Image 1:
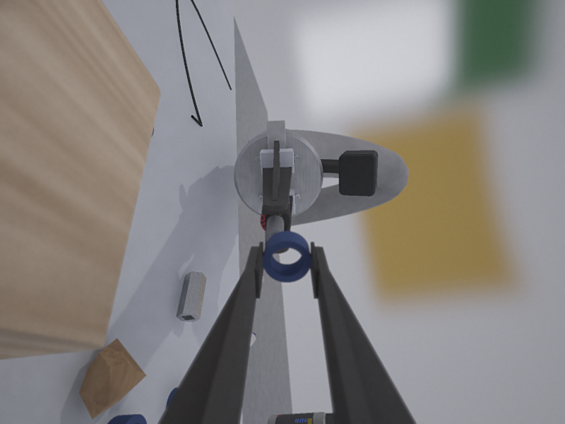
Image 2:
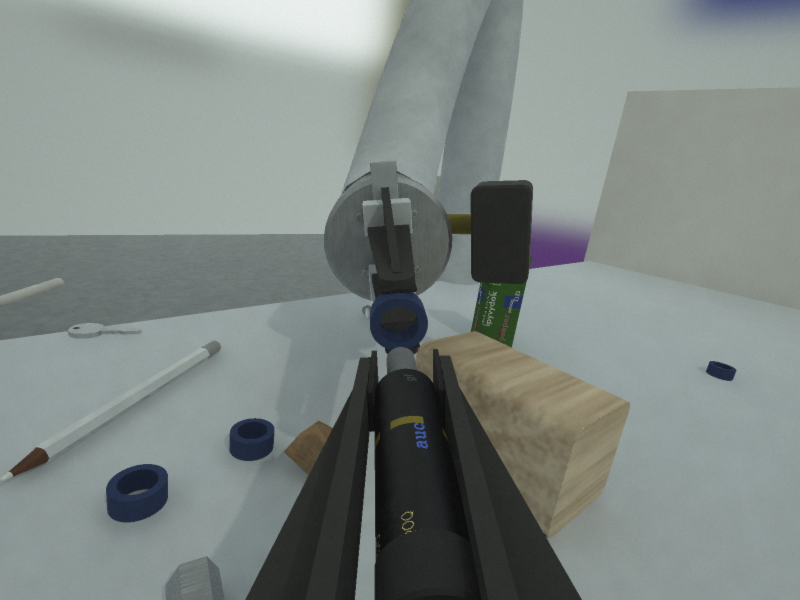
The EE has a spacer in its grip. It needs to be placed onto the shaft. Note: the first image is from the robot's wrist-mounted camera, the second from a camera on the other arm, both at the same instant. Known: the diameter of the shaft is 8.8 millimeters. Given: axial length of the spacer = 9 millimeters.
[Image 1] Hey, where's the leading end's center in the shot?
(286, 250)

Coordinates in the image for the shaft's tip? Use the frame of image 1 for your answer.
(274, 238)

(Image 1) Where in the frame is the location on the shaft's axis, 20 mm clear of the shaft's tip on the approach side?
(273, 261)

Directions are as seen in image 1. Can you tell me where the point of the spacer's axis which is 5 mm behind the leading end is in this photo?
(286, 256)

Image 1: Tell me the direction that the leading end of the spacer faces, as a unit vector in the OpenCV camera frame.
[0.02, -0.37, 0.93]

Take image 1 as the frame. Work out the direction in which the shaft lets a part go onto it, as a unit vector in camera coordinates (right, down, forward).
[0.00, -0.37, 0.93]

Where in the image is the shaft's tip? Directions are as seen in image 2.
(400, 358)

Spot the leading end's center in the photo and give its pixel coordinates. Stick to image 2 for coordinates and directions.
(399, 325)

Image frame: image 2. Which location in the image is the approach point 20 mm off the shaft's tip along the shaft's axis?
(396, 330)

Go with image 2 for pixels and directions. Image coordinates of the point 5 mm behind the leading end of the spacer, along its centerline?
(398, 319)

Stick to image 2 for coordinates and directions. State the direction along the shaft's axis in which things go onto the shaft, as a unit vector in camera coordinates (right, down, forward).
[0.05, 0.35, -0.93]

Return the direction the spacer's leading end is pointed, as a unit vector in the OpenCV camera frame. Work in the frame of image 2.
[0.05, 0.33, -0.94]

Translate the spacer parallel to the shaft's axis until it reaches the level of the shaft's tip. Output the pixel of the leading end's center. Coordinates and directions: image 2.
(401, 342)

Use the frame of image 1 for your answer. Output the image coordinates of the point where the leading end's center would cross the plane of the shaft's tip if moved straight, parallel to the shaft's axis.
(286, 237)

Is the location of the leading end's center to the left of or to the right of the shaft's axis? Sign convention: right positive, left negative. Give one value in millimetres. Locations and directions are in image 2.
1.0

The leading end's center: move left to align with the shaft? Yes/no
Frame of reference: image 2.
yes

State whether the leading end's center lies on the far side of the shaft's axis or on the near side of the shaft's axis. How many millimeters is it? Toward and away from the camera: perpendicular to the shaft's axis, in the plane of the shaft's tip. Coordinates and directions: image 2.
5.5 mm to the near side

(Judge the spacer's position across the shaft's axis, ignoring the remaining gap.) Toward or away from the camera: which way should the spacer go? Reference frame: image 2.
Away from the camera
